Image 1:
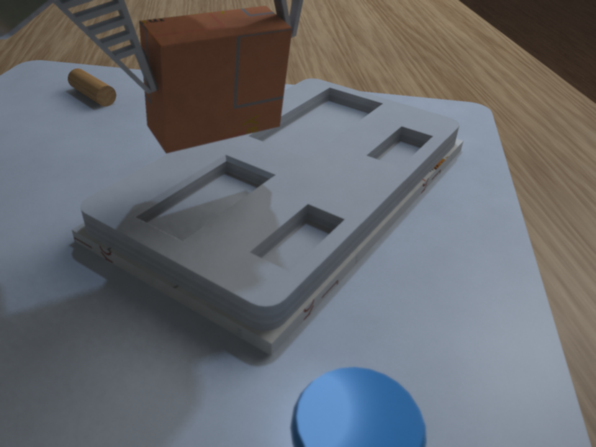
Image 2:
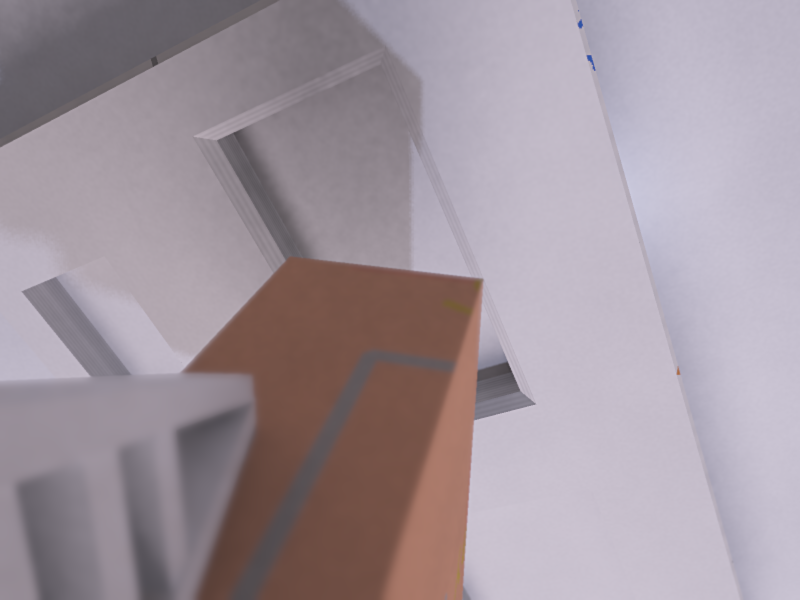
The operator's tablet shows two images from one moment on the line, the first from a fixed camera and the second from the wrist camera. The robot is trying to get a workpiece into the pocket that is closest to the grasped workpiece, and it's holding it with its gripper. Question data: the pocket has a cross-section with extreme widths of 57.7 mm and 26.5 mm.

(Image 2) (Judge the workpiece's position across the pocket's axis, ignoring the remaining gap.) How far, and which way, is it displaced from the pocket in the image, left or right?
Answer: 6.5 mm right
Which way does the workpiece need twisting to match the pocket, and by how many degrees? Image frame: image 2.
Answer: Counterclockwise, 23°
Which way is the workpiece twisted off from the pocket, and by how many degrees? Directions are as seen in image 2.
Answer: Clockwise, 23°
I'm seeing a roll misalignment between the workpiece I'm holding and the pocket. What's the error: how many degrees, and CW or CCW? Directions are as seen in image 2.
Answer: 23° CW
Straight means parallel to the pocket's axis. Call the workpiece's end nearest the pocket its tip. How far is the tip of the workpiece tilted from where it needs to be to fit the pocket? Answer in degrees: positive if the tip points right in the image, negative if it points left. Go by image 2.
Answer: +8°
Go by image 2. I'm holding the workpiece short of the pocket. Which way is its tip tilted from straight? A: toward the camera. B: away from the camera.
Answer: A
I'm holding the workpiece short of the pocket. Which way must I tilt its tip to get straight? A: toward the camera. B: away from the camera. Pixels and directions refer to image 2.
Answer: B
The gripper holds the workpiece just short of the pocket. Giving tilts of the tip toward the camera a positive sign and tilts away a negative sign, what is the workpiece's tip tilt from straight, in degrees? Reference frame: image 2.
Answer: +3°
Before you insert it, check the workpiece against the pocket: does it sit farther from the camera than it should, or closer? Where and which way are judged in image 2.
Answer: Farther
